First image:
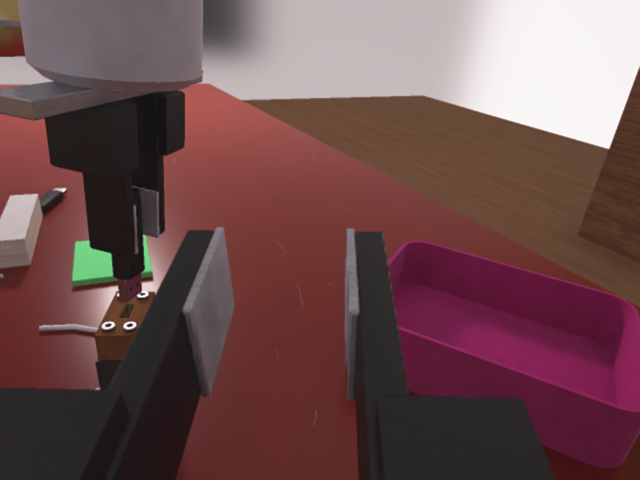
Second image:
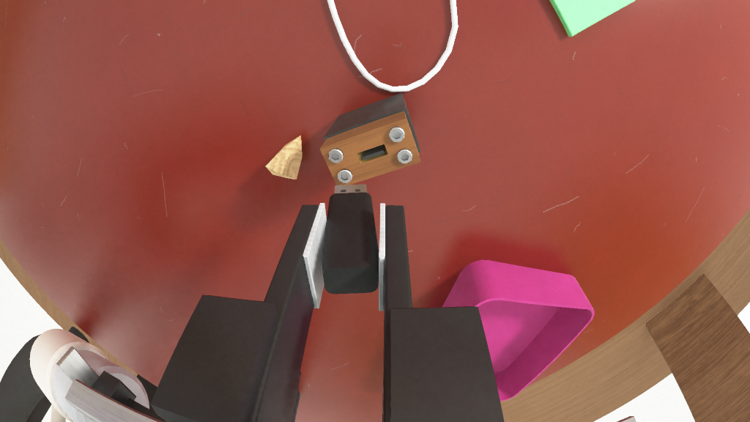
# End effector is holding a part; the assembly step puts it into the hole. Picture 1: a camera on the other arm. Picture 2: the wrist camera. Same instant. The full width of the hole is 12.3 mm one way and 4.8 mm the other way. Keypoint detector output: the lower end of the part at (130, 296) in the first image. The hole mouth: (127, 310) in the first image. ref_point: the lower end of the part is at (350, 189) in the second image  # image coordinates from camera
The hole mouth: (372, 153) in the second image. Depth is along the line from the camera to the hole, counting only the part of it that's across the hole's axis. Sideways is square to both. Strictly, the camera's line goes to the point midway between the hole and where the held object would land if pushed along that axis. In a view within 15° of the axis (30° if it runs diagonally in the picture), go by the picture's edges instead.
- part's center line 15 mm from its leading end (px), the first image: (129, 267)
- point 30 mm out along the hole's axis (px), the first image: (120, 259)
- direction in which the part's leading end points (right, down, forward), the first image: [-0.08, 0.94, 0.34]
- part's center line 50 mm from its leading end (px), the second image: (350, 275)
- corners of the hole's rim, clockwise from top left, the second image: (356, 153), (384, 144), (388, 154), (360, 163)
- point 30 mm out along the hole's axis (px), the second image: (367, 184)
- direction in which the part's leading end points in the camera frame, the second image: [-0.07, -0.47, 0.88]
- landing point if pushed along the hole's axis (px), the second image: (355, 173)
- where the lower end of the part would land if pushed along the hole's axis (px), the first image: (134, 323)
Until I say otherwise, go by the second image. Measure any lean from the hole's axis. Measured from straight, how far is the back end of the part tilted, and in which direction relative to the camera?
3°, toward the camera
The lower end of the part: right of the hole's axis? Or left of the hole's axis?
left
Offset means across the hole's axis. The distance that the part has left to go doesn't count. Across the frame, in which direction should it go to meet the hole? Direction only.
right
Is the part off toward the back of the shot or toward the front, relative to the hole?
Toward the back
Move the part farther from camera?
No
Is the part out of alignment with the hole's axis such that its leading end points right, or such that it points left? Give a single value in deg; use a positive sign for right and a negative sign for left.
-6
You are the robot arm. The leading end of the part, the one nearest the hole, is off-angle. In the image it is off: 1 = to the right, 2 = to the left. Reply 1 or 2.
2
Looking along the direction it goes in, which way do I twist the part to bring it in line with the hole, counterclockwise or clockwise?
Twist it 20° counterclockwise.
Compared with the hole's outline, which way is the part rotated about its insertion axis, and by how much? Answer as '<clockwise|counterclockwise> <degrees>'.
clockwise 20
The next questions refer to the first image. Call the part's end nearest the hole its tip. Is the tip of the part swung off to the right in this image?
No.
